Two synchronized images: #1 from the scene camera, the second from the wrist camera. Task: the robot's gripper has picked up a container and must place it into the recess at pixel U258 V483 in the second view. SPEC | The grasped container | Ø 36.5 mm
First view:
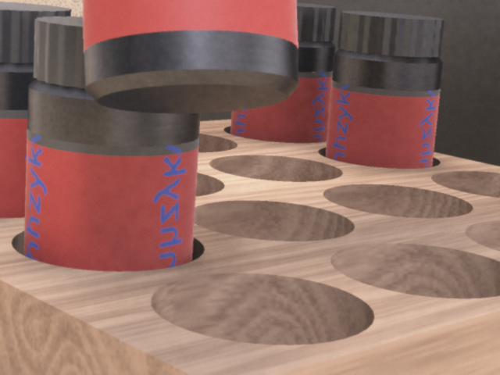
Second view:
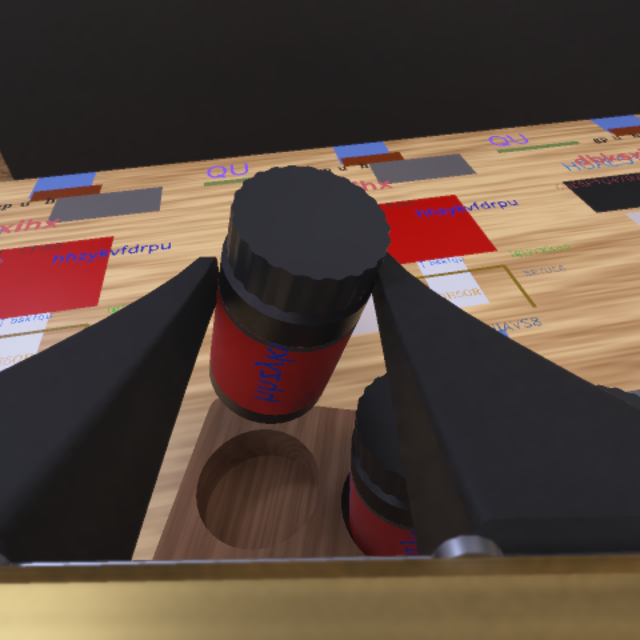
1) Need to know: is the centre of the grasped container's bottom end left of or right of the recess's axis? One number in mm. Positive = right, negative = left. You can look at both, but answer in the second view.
+9.5
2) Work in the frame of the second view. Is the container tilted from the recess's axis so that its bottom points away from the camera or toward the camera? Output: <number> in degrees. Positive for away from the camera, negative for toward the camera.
+12
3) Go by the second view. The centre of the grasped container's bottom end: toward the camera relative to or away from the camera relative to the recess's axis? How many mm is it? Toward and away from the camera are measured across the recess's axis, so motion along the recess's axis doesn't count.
away, 14.9 mm
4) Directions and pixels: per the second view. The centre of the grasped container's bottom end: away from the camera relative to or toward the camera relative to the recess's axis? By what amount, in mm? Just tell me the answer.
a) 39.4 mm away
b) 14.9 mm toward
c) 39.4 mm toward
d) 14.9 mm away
d
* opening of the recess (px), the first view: [262, 305]
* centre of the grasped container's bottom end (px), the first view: [192, 100]
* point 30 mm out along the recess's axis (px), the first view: [274, 148]
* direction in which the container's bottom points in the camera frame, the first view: [0.03, 1.00, -0.07]
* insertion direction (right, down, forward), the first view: [-0.07, 0.98, 0.21]
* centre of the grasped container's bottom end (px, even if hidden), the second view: [268, 371]
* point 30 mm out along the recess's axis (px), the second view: [247, 434]
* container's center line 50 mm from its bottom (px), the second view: [298, 267]
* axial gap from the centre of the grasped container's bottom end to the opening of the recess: 39.0 mm
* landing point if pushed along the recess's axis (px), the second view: [278, 439]
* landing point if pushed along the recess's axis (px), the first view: [180, 316]
